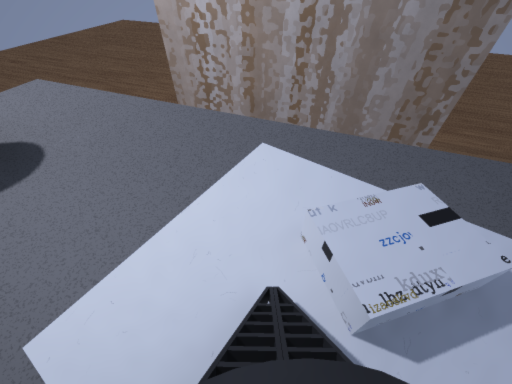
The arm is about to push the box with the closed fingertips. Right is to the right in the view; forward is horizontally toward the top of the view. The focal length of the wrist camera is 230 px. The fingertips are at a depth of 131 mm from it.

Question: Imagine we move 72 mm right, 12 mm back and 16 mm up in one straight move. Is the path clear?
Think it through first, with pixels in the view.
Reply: Path of the gripper's tip: (272, 292) to (425, 307)
Height above the table: 9 mm to 25 mm
After 33 mm, a finger hits the box at (364, 308).
Answer: No

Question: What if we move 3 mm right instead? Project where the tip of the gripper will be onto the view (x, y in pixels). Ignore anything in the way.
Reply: (278, 292)

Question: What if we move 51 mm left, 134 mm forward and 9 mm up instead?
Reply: (212, 144)

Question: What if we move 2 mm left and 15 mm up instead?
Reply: (271, 282)

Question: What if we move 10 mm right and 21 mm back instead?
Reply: (294, 336)

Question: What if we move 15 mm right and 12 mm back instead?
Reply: (301, 315)
